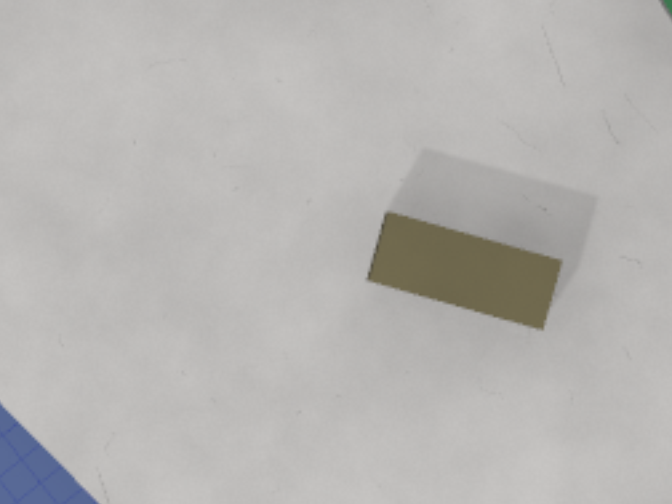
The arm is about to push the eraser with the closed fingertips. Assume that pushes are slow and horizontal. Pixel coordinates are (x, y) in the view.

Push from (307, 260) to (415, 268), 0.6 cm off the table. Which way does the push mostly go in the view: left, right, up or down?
right

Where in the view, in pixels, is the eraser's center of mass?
(463, 270)

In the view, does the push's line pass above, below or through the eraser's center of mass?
Through it

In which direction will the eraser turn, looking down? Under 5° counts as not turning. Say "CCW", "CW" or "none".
none
